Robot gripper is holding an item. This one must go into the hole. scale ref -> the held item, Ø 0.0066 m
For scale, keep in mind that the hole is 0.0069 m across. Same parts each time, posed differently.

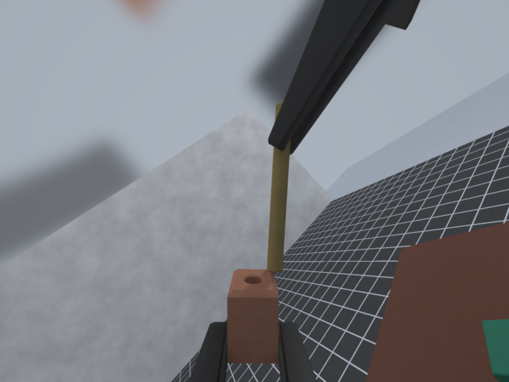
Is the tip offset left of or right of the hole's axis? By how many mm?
Right, 8.4 mm
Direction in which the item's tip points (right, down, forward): [-0.05, 1.00, 0.08]

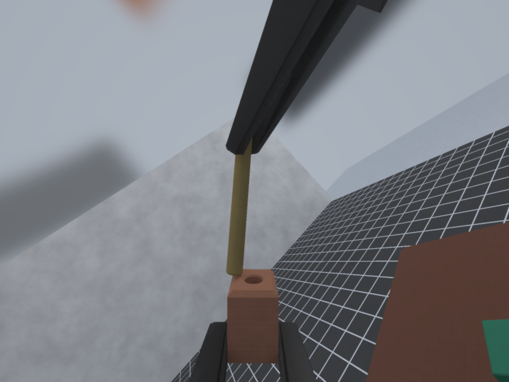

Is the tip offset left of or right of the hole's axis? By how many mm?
Left, 7.4 mm
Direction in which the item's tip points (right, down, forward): [-0.07, 0.99, -0.10]

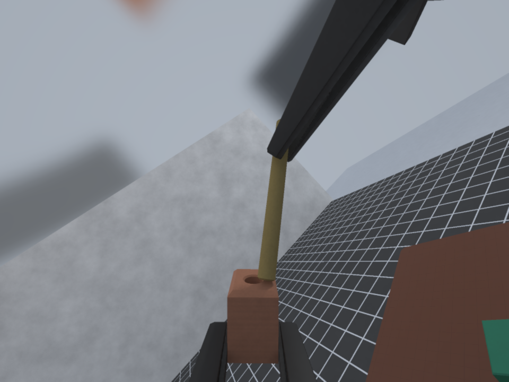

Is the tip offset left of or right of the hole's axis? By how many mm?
Right, 4.8 mm
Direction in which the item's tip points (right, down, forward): [-0.13, 0.95, -0.29]

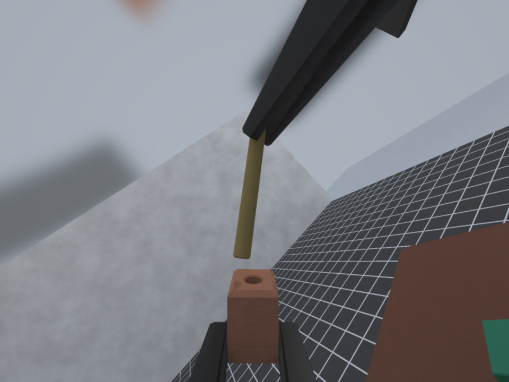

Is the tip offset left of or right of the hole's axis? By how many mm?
Left, 4.6 mm
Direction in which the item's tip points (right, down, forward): [-0.12, 0.97, -0.23]

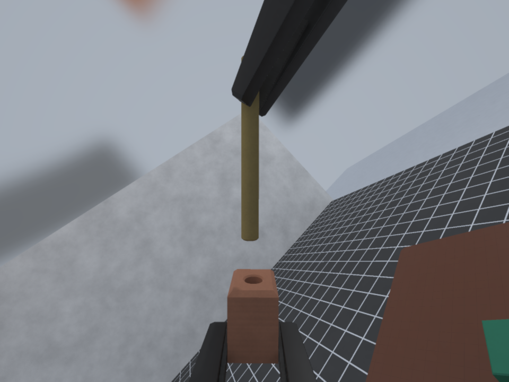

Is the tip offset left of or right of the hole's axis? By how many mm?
Left, 1.3 mm
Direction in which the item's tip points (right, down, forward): [0.00, 1.00, 0.04]

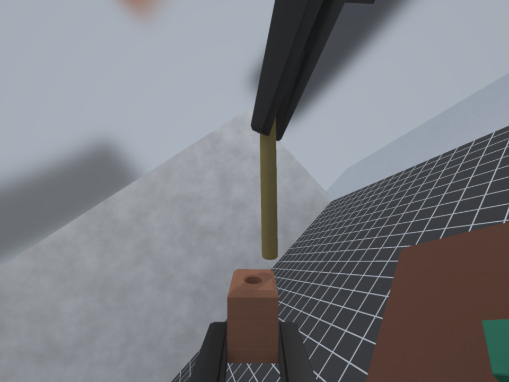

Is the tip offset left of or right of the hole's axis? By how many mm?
Right, 6.5 mm
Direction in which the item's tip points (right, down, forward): [0.02, 1.00, 0.04]

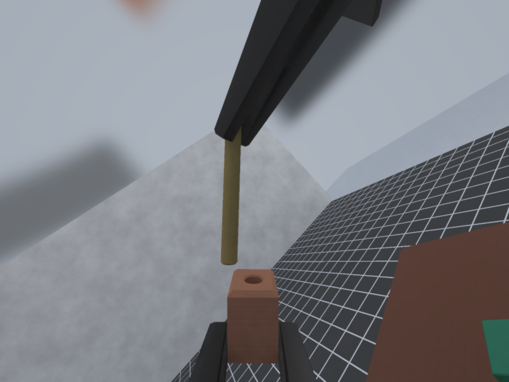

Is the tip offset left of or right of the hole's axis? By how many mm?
Left, 9.5 mm
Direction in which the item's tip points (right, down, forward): [-0.03, 1.00, -0.07]

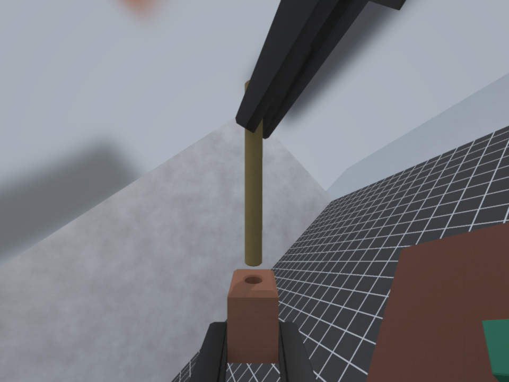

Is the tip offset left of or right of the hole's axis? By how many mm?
0.0 mm
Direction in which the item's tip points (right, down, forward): [0.00, 1.00, 0.04]
